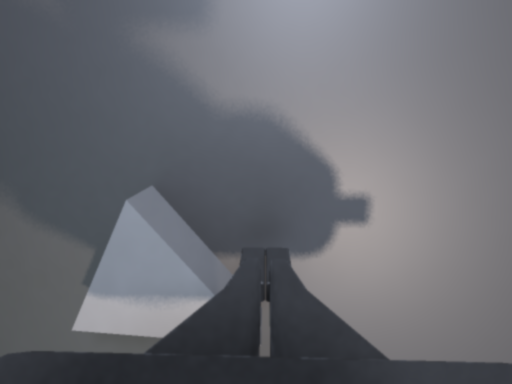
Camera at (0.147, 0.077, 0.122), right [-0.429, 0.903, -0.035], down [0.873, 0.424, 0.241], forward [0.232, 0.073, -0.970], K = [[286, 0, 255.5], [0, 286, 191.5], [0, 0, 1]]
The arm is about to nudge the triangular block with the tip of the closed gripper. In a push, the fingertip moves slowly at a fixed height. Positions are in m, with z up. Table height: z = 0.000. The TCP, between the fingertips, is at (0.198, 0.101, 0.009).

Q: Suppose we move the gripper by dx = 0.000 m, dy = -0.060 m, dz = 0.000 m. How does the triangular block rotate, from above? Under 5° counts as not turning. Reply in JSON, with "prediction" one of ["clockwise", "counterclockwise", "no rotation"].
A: {"prediction": "counterclockwise"}

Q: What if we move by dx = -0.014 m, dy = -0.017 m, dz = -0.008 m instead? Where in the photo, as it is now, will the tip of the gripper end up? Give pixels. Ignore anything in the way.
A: (245, 206)

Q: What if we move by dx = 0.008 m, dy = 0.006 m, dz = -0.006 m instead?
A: (268, 269)

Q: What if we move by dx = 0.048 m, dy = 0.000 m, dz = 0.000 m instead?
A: (221, 338)
